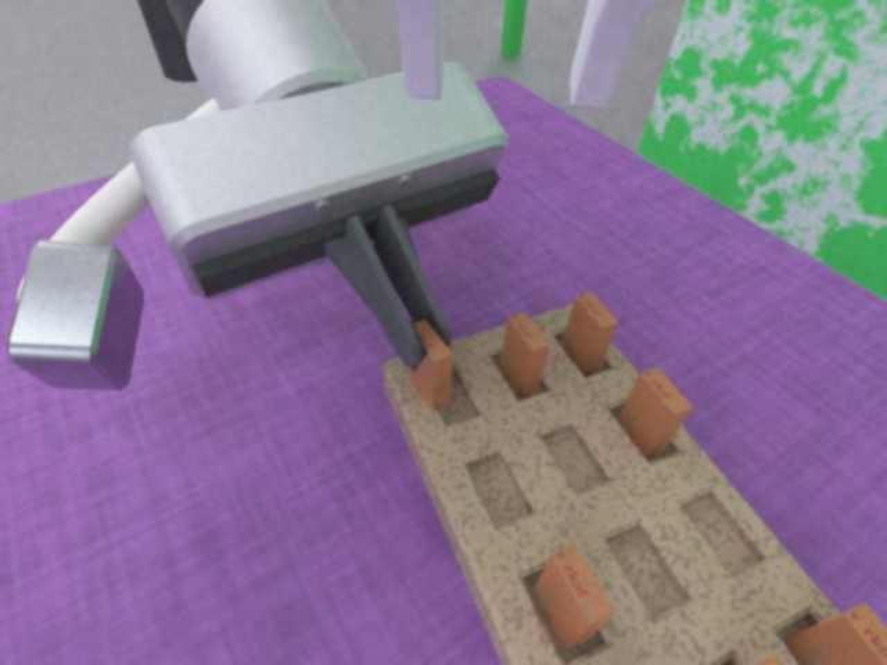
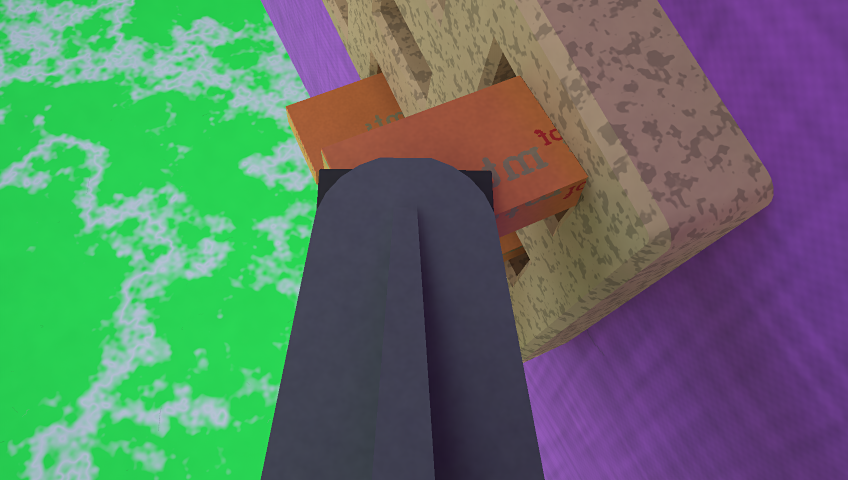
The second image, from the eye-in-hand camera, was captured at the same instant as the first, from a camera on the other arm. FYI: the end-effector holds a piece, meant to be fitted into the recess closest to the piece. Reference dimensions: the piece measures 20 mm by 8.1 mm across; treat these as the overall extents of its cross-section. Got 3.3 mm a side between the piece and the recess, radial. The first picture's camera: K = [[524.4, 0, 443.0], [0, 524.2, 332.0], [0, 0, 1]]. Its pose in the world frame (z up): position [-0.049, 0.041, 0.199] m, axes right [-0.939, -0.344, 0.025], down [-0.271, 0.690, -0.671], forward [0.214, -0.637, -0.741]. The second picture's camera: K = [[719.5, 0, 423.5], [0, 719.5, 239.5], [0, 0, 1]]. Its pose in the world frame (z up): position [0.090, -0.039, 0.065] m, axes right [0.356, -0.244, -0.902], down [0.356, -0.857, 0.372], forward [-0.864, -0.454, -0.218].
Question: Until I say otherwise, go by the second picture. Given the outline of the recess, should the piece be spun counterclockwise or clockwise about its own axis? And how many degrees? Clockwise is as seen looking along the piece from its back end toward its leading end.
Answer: 9 degrees clockwise

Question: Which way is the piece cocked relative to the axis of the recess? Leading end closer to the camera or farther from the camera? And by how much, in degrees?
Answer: 0 degrees

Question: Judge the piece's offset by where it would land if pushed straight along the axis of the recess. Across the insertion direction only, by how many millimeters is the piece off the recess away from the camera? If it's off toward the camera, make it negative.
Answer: -9.3 mm

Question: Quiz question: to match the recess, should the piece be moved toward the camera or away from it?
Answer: Away from it
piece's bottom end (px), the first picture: (428, 391)
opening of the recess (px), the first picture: (451, 393)
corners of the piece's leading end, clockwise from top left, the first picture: (408, 378), (425, 371), (449, 403), (432, 412)
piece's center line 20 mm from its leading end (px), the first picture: (429, 361)
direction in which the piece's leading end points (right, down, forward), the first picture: [-0.03, 0.67, 0.74]
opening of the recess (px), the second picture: (524, 140)
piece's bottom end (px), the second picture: (548, 139)
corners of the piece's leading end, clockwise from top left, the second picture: (520, 74), (589, 176), (577, 204), (513, 107)
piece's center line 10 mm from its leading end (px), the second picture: (490, 162)
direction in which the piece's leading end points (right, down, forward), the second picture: [0.90, -0.37, 0.22]
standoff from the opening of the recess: 0.1 mm
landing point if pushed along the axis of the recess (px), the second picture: (549, 139)
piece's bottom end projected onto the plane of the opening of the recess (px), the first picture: (428, 391)
